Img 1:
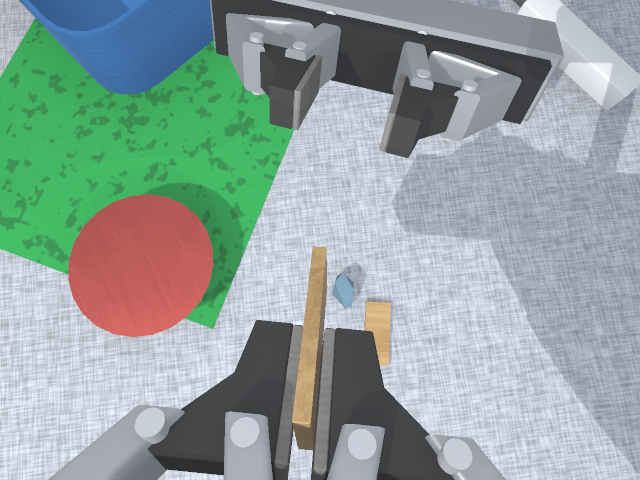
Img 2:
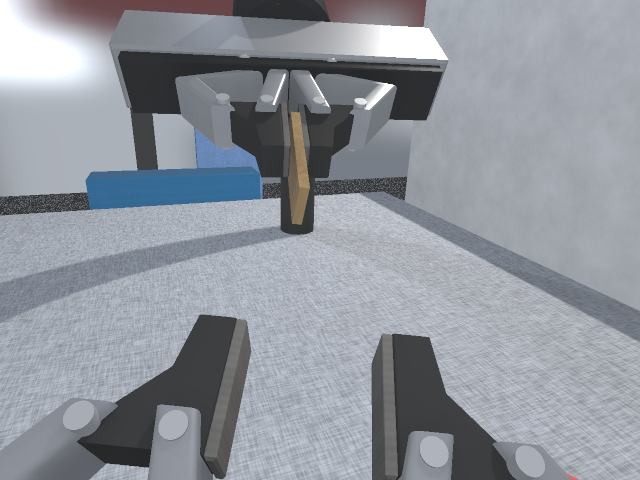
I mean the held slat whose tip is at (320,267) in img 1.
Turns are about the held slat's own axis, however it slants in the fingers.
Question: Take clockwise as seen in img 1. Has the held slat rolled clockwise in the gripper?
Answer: no

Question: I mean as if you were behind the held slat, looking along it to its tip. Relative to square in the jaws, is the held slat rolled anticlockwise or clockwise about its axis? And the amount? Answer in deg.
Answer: 5 deg anticlockwise

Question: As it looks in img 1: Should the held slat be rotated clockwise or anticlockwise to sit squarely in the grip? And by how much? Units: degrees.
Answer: 5 deg clockwise
